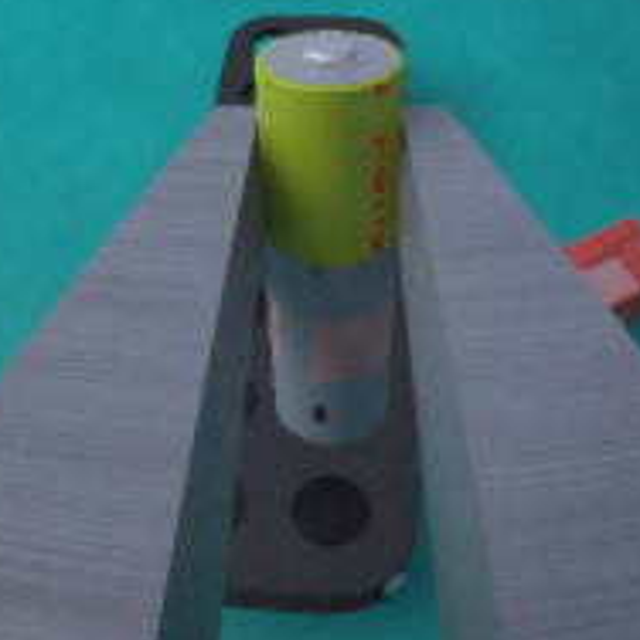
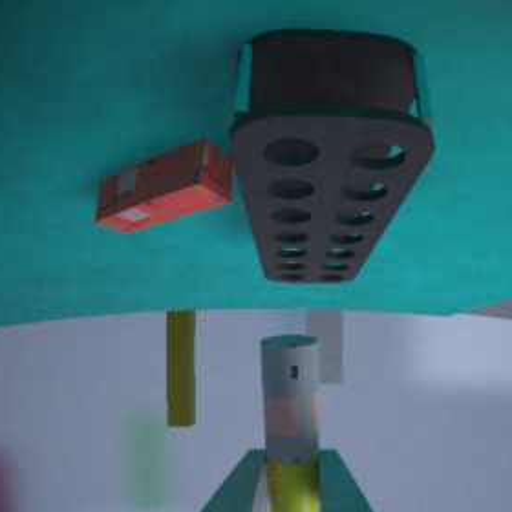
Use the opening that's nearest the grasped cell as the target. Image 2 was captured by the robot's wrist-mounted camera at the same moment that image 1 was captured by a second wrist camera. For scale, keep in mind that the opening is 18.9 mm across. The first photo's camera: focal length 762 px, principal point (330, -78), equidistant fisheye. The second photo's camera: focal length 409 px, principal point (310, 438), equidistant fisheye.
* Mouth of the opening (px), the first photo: (331, 511)
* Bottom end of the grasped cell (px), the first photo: (331, 403)
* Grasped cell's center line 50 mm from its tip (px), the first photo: (330, 159)
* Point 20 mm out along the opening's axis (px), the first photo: (331, 489)
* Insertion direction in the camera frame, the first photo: [0.00, 0.86, 0.52]
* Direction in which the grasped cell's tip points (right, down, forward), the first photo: [0.01, 0.97, 0.23]
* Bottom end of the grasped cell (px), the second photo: (289, 339)
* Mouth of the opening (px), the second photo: (290, 153)
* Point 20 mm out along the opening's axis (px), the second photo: (289, 203)
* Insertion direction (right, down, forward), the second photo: [0.00, -0.99, -0.14]
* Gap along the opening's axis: 64.4 mm
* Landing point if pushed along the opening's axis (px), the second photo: (291, 157)
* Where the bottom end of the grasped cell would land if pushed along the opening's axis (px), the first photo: (331, 499)
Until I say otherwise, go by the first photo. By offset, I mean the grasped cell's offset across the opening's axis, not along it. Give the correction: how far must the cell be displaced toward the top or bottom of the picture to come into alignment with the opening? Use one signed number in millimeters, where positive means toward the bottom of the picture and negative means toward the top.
+3.1 mm
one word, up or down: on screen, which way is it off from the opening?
up
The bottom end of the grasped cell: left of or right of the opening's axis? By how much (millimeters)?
0.0 mm
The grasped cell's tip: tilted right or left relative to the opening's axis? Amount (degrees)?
0°
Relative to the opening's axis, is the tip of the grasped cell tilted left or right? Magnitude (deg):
0°
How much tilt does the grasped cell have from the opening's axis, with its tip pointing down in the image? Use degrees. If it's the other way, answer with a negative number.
18
